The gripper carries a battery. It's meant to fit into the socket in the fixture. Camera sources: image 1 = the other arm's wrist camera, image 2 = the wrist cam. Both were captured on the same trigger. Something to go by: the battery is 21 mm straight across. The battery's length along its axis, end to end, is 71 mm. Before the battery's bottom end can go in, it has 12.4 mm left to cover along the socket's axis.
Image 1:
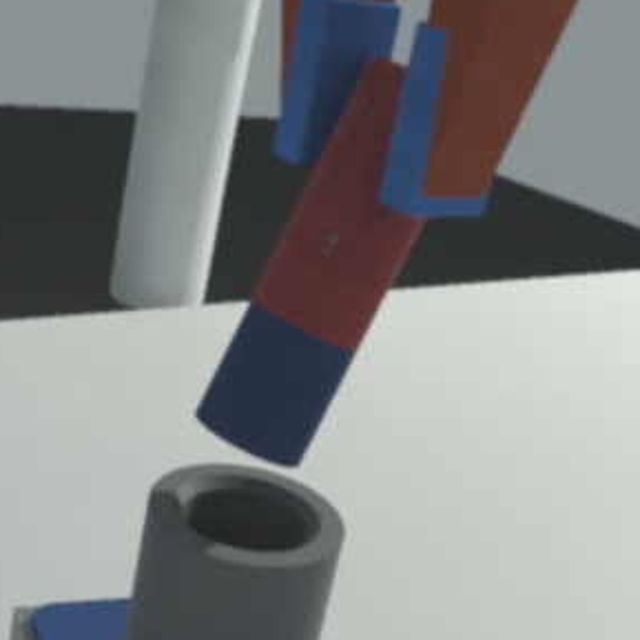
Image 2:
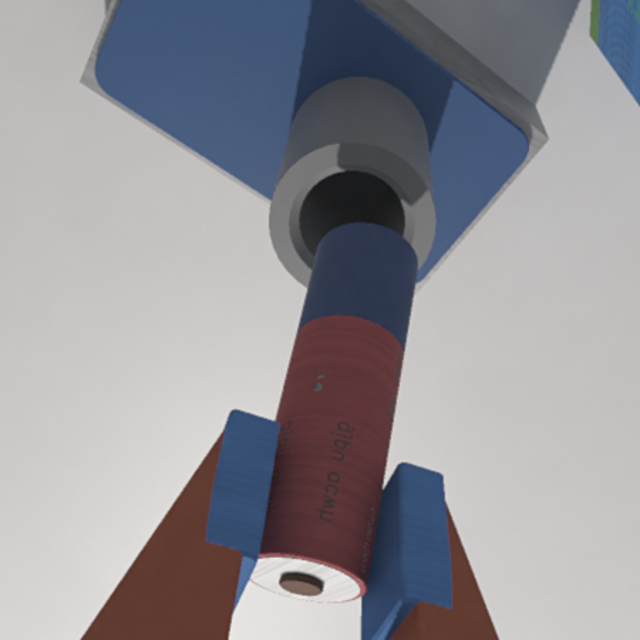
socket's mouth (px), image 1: (247, 511)
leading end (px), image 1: (246, 440)
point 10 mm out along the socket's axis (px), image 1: (257, 461)
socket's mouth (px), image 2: (351, 227)
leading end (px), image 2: (367, 260)
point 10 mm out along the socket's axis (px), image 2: (349, 249)
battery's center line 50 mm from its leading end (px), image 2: (324, 473)
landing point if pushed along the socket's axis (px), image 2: (368, 232)
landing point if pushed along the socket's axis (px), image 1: (234, 501)

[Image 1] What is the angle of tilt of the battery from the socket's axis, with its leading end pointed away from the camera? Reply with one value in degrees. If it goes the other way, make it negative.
-13

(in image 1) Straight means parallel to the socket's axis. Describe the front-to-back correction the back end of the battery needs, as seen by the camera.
Leaning toward the camera

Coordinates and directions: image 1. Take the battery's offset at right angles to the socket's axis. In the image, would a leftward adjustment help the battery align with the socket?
No

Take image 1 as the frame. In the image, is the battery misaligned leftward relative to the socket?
Yes

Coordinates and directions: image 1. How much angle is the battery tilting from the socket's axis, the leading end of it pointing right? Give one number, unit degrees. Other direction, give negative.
-15

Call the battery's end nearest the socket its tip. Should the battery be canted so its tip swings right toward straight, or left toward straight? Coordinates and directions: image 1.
Right

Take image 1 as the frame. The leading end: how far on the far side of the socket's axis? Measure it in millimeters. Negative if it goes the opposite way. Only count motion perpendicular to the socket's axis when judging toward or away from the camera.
2.8
